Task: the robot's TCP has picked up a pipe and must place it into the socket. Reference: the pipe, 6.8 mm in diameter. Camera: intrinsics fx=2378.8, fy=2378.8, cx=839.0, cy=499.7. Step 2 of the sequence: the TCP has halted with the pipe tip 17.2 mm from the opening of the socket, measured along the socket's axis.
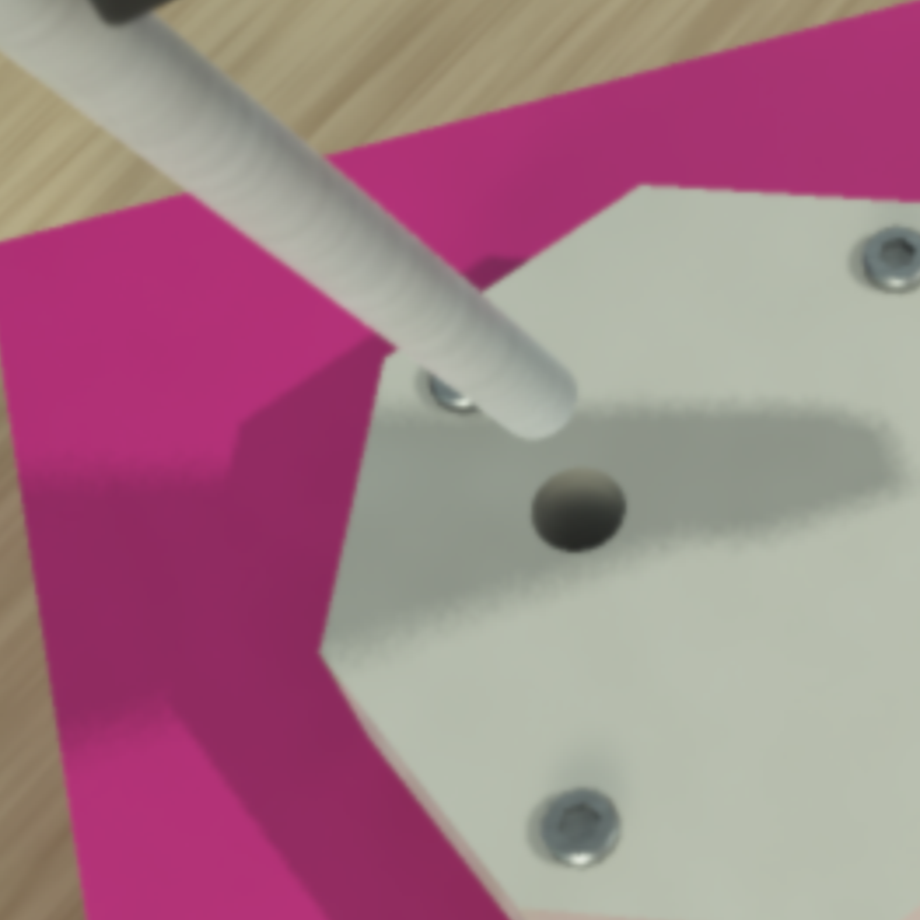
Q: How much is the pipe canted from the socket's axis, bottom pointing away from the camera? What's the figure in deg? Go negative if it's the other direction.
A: 7
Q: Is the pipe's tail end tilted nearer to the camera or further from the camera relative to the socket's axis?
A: nearer
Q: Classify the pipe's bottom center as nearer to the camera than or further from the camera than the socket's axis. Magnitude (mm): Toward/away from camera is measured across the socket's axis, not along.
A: further, 1 mm
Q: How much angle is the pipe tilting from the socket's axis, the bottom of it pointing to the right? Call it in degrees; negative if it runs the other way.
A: 16
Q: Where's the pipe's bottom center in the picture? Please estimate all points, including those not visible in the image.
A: (537, 397)
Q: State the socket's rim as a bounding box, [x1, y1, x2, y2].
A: [531, 467, 625, 552]
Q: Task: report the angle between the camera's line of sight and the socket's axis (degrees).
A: 28°
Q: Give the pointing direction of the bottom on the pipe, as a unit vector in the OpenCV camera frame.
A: [0.26, 0.26, 0.93]
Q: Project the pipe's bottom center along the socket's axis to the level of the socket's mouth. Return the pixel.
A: (568, 496)
